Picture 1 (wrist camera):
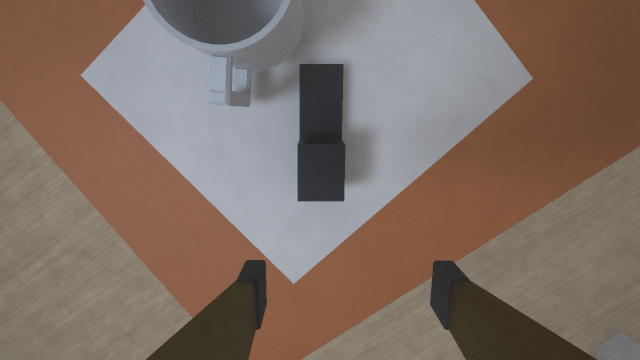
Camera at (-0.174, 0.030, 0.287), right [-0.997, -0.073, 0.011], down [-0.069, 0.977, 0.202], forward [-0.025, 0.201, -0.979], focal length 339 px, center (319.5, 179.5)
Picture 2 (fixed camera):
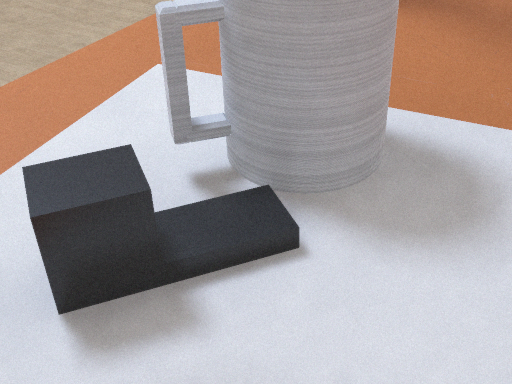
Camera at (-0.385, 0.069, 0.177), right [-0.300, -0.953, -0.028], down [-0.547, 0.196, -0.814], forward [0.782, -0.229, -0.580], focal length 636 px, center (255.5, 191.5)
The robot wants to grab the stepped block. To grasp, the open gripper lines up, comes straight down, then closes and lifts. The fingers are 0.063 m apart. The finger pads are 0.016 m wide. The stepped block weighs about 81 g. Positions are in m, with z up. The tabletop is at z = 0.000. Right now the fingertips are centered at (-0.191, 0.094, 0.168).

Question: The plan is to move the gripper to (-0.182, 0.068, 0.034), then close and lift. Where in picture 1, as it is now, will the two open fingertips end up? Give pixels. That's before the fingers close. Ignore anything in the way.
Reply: (282, 162) and (366, 162)

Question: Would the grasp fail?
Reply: No.

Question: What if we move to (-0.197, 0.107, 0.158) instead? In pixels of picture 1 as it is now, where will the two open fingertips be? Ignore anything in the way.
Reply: (282, 300) and (433, 300)

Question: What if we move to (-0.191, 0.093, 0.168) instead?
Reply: (266, 280) and (431, 280)

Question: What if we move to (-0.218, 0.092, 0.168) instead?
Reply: (338, 283) and (502, 283)

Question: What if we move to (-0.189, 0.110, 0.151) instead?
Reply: (267, 297) and (410, 297)

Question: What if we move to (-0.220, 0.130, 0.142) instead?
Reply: (333, 328) and (464, 328)

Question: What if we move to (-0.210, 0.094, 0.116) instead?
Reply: (316, 236) and (434, 237)
